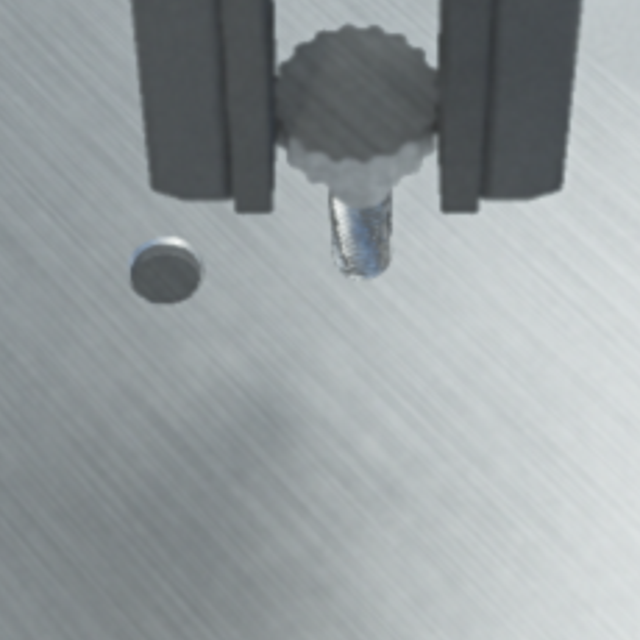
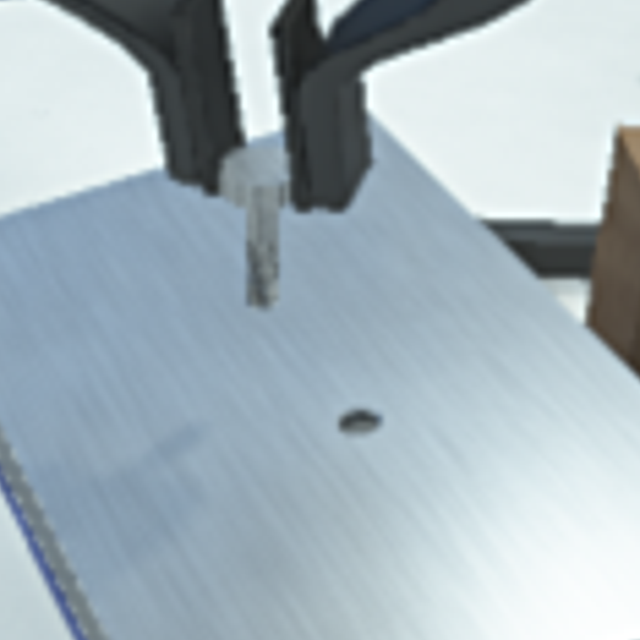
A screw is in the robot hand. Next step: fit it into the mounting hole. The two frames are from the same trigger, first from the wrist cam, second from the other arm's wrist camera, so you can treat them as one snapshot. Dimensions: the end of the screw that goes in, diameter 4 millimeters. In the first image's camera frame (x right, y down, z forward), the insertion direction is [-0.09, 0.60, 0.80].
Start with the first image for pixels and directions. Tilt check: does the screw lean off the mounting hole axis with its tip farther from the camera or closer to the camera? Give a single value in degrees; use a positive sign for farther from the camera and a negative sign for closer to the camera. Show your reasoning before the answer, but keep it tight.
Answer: If it were straight, the screw would be seen about 32° from end-on
It's seen about 29° from end-on
Its tail end leans 32 - 29 = 3° closer to the camera, so its tip points farther from the camera
So: 3
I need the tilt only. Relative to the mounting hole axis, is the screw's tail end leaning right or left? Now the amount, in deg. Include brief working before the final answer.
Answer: Tip at [362, 255]
10 mm back along its center line: [359, 173]
If it were straight, that would be at [377, 168]
The difference has a component of 17.9 px left
At about 16.54 px/mm, that's 17.9 / 16.54 = 1.1 mm
Its tail end leans asin(1.1 / 10) = 6° that way, so its tip points right
So: 6 degrees left
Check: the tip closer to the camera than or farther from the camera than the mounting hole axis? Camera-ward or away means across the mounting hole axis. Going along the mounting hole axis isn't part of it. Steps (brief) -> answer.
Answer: The first image: tip at [362, 255], mounting hole at [165, 270]
The second image: tip at [263, 301], mounting hole at [359, 421]
Let g be the gap along the axis, d the offset away from the first image's camera, and s the offset to the right in the first image
s ≈ 13.2 mm
In the first image it looks 1.0 mm out along the axis: 0.52 g + 0.85 d - 0.08 s = 1.0
In the second image it looks 15.6 mm out along the axis: 0.81 g - 0.52 d + 0.27 s = 15.6
Solving: g = 11.8 mm, d = -4.8 mm
So: Closer
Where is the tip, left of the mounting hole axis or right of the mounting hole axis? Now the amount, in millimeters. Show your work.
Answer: Tip at [362, 255], mounting hole at [165, 270]
Gap along the axis ≈ 11.9 mm
Pushed straight in, it lands at [347, 344]
Its miss has a component of 187.2 px right
Scale that way ≈ 14.19 px/mm
Offset = 187.2 / 14.19 = 13.2 mm
So: 13.2 mm right
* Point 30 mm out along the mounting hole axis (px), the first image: [168, 2]
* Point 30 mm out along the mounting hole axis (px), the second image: [332, 204]
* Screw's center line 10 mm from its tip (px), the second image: [262, 230]
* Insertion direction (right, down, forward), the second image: [0.18, 0.82, 0.54]
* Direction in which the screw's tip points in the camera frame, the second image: [0.06, 0.83, 0.56]
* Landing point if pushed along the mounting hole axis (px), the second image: [275, 381]
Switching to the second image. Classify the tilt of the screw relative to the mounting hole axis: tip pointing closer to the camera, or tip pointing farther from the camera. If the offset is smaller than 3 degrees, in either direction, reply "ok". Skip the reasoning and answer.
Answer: ok
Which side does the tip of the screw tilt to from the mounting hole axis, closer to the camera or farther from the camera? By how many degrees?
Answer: 1 degree farther
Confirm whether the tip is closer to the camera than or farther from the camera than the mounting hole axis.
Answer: Farther
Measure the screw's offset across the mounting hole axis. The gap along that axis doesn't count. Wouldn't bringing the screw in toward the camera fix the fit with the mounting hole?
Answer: Yes
